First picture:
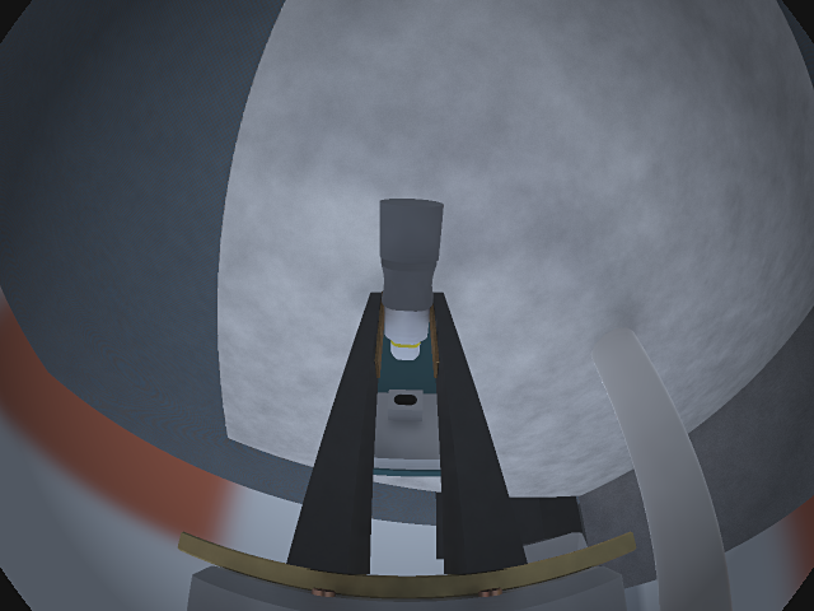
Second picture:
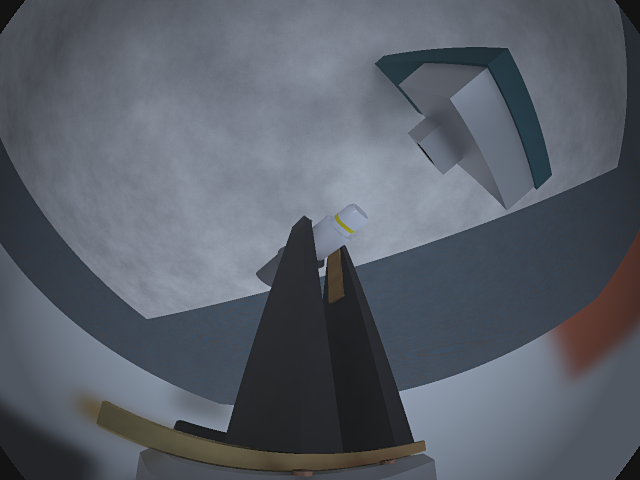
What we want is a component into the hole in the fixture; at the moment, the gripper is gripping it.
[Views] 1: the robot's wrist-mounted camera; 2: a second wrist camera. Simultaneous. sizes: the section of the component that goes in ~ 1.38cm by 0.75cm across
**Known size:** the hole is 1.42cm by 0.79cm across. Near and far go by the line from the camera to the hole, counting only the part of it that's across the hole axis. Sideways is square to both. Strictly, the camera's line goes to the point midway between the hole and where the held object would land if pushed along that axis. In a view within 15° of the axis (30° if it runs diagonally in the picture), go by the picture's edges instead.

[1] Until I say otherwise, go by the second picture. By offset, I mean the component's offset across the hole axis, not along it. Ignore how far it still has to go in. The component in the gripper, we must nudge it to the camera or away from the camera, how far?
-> Away from the camera, 1.6 mm.
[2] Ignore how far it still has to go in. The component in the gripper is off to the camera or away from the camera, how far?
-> To the camera, 1.6 mm.
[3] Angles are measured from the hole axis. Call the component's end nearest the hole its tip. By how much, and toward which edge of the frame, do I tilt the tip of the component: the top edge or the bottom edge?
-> 2.5° toward the top edge
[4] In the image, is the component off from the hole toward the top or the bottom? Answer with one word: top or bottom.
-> bottom
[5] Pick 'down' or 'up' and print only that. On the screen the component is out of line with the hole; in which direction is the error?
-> down
